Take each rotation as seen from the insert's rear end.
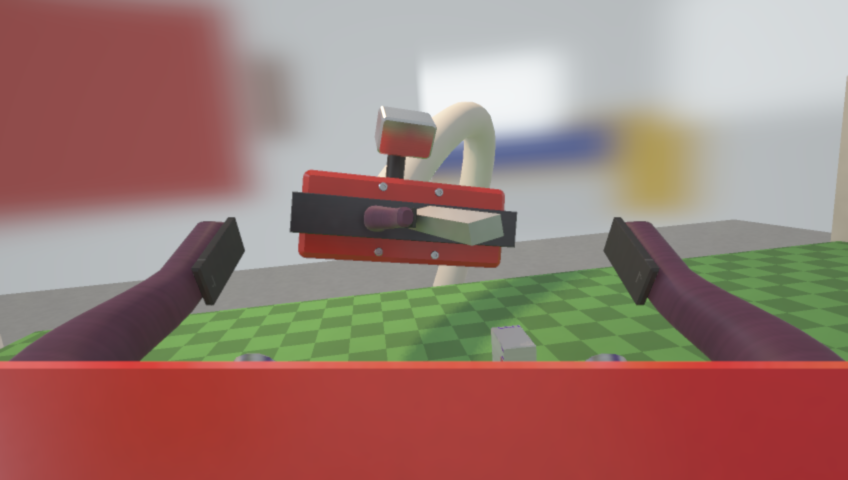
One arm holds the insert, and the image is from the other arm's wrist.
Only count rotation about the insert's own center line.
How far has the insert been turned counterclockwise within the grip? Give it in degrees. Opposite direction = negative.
-17.9

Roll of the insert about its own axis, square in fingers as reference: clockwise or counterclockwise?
clockwise
